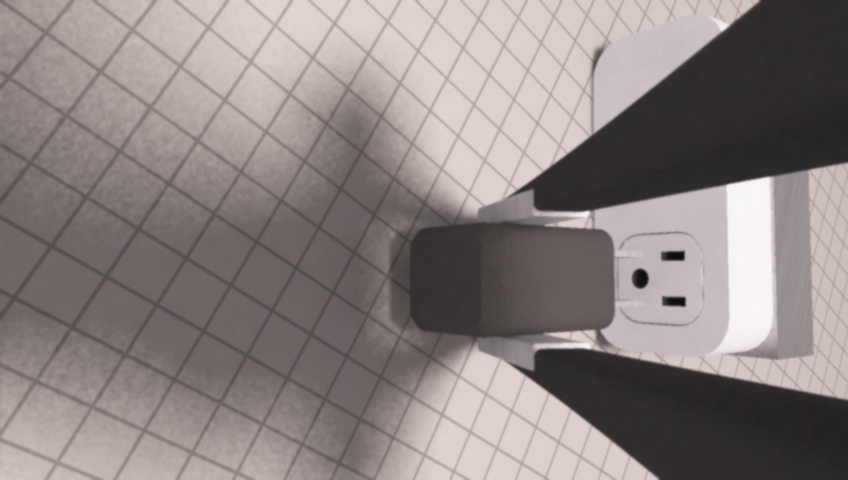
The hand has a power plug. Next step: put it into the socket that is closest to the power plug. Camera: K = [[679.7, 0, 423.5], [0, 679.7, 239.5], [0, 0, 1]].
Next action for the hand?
Shift the power plug 1 mm toward the camera. Then guide it straight in.
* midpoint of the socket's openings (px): [657, 278]
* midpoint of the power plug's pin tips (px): [617, 278]
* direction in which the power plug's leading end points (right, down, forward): [0.81, 0.03, 0.59]
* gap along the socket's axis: 17 mm
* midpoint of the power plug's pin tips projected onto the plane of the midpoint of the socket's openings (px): [655, 278]
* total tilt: 0.4 deg
